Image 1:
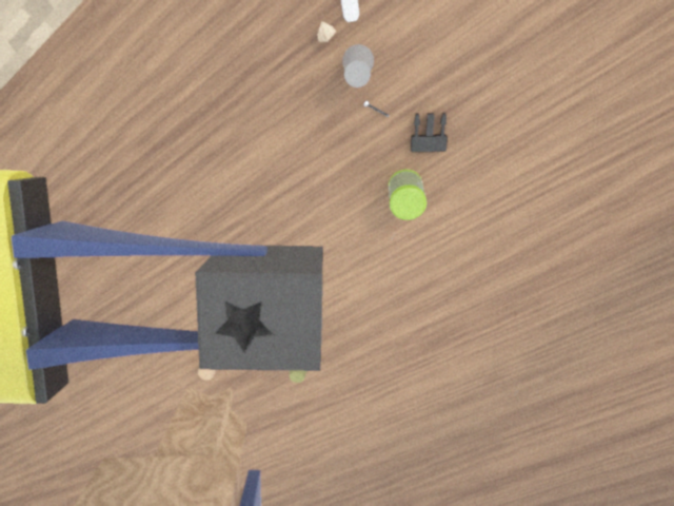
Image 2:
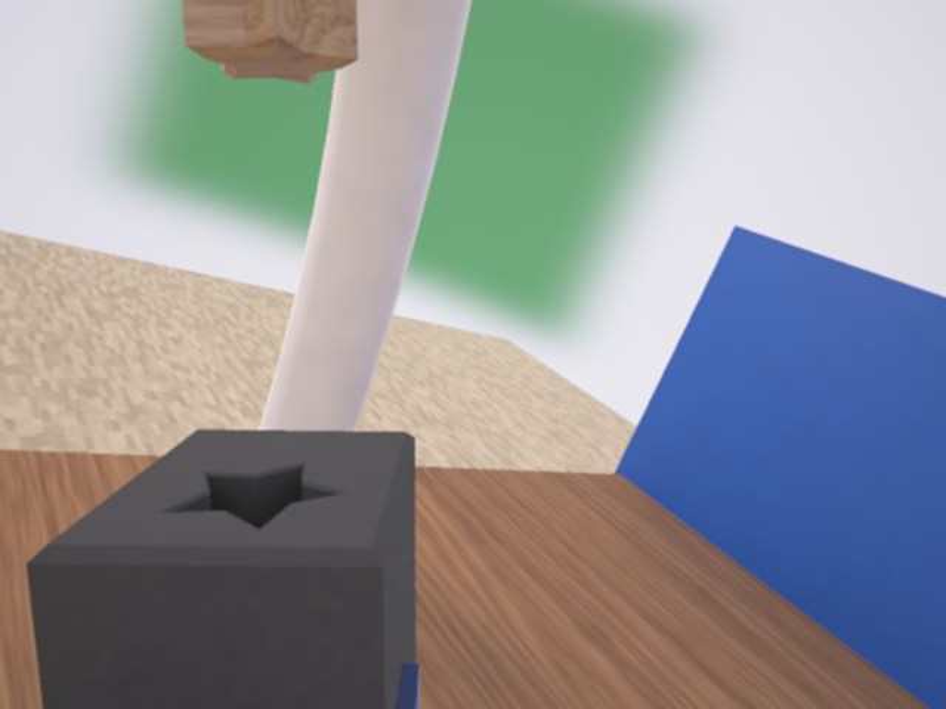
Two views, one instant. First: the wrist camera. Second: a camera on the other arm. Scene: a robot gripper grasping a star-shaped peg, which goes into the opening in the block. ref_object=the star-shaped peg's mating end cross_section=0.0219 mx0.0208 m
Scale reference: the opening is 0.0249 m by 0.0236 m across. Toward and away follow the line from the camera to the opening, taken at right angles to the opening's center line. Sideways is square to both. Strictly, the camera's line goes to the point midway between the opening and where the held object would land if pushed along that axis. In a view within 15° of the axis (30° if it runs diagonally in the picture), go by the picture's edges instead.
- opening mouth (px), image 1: x=243, y=325
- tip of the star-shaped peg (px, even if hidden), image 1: x=211, y=412
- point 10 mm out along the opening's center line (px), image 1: x=239, y=334
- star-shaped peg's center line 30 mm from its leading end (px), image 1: x=189, y=475
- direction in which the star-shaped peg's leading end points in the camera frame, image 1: [-0.06, -0.21, 0.98]
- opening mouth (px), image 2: x=257, y=491
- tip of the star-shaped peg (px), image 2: x=273, y=69
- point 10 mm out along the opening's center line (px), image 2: x=254, y=428
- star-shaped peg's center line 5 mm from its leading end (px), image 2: x=272, y=30
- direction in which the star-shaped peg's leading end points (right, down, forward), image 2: [0.00, 0.99, 0.15]
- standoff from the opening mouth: 60.8 mm
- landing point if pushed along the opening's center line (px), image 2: x=289, y=491
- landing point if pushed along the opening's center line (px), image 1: x=244, y=336
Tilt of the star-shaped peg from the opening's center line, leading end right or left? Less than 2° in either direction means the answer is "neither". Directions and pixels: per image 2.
neither
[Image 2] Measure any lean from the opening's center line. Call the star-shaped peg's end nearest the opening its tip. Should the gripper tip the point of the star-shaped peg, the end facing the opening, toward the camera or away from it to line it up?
Away from it
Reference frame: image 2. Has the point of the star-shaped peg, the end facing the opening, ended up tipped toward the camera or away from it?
Toward the camera
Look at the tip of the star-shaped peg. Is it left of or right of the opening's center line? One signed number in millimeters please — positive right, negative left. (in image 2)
+4.7
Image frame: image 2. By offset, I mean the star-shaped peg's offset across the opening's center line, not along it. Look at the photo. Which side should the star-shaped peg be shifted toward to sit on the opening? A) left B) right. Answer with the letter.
A
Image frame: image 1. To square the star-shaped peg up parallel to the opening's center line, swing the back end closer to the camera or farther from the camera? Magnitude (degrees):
farther, 2°
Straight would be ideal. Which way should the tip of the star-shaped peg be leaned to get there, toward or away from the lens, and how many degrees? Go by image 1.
Toward the lens, 2°
